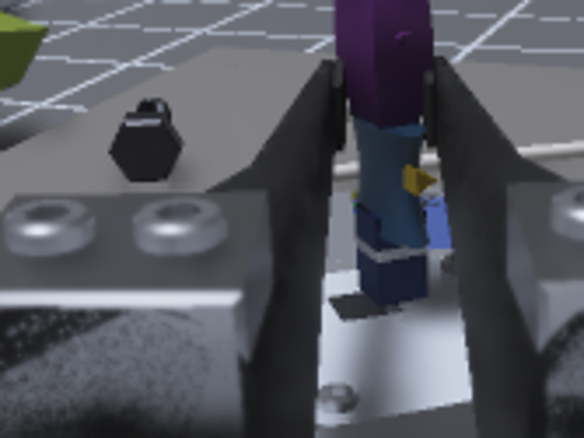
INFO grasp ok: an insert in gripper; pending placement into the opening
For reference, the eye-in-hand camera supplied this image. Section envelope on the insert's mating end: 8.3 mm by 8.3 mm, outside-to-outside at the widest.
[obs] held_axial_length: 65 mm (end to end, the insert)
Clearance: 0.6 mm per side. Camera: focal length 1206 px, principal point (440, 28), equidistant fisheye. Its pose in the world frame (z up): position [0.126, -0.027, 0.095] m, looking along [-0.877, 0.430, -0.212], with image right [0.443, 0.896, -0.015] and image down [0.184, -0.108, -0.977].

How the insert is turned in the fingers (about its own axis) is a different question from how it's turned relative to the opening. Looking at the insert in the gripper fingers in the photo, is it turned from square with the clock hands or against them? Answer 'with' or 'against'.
against

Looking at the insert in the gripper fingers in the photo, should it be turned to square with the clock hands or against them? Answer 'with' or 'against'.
with

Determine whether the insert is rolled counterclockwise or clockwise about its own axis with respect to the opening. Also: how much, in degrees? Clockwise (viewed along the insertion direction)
Unclear from this view: somewhere between 1° counterclockwise and 32° counterclockwise. I'd look again from closer, or from another side.

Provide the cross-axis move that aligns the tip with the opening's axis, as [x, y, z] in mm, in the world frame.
[-0.8, -4.7, 0.0]

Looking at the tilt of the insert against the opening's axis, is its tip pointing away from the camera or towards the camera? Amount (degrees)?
Towards, 2°

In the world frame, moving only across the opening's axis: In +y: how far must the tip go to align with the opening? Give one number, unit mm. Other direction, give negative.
-4.7

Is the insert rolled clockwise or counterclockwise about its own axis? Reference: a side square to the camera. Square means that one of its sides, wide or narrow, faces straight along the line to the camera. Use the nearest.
Counterclockwise

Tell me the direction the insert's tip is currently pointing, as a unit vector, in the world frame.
[0.04, 0.00, -1.00]

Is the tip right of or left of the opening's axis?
Right

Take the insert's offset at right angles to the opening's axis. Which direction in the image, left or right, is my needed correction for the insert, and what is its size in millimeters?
Left, 4.7 mm

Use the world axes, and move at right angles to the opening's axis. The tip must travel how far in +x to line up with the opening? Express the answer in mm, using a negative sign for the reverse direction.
-0.8

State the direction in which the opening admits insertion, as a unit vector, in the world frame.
[0.00, 0.00, -1.00]

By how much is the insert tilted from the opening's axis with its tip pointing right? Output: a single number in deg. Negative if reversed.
1
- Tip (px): (393, 293)
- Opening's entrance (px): (363, 303)
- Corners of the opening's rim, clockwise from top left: (326, 296), (383, 287), (402, 311), (342, 321)
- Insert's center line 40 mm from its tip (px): (382, 40)
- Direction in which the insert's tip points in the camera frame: [0.03, 0.98, 0.17]
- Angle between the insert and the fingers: 92°
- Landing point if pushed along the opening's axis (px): (393, 299)
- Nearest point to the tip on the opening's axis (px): (363, 297)
